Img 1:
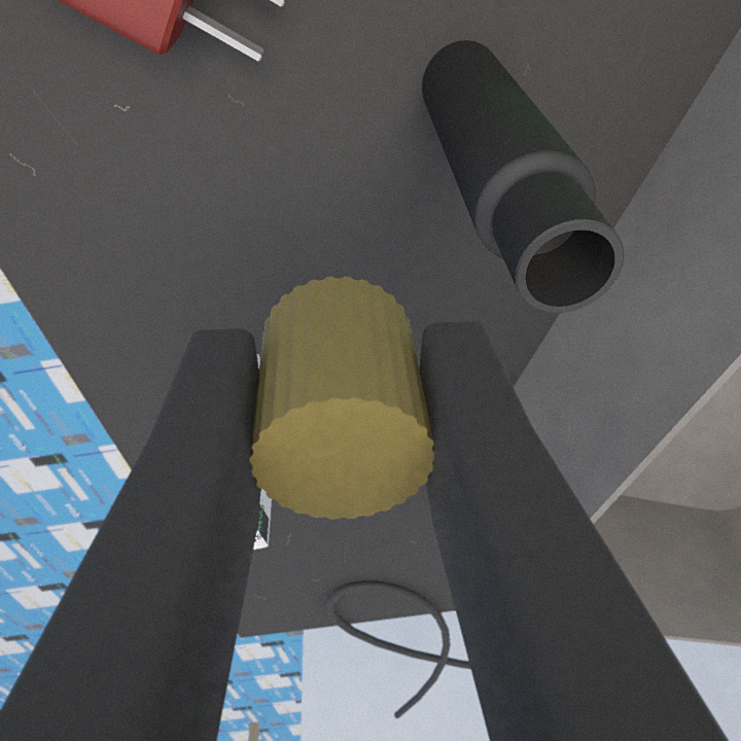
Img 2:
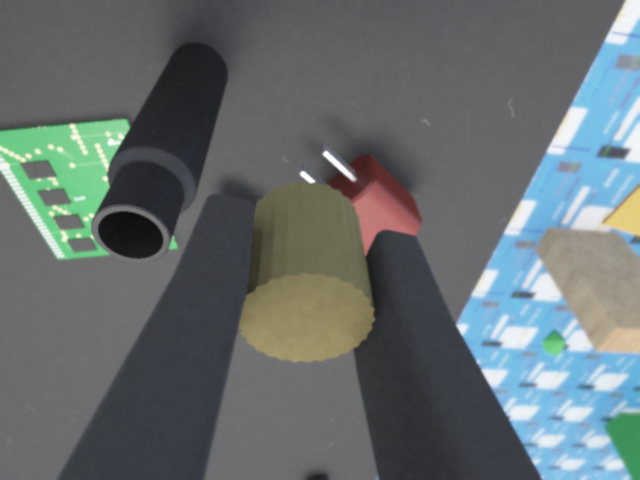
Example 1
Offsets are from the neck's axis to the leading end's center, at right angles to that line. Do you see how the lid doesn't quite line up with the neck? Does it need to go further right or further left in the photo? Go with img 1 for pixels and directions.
It needs to go further right.
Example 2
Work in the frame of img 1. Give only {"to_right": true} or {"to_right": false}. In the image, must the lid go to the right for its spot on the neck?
{"to_right": true}
